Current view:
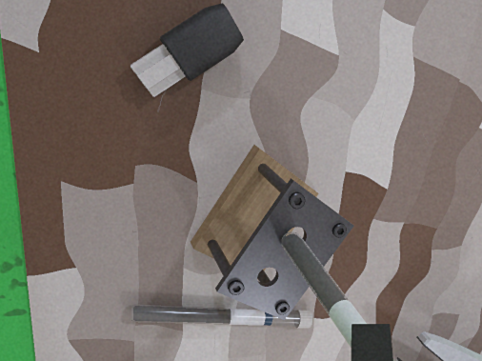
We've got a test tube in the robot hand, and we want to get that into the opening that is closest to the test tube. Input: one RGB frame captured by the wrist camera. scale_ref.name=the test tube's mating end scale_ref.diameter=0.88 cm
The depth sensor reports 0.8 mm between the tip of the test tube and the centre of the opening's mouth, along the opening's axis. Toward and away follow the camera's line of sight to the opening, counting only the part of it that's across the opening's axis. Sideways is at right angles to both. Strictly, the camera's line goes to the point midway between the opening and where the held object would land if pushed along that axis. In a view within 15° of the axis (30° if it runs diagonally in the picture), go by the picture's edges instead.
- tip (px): (290, 240)
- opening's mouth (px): (296, 237)
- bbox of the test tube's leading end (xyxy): [281, 231, 299, 248]
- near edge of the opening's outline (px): (289, 229)
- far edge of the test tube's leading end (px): (295, 245)
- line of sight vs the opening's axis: 32°
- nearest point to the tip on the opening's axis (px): (296, 238)
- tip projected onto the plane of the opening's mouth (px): (289, 239)
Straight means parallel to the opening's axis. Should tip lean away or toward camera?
away
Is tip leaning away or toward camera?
toward
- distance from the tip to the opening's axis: 0.0029 m
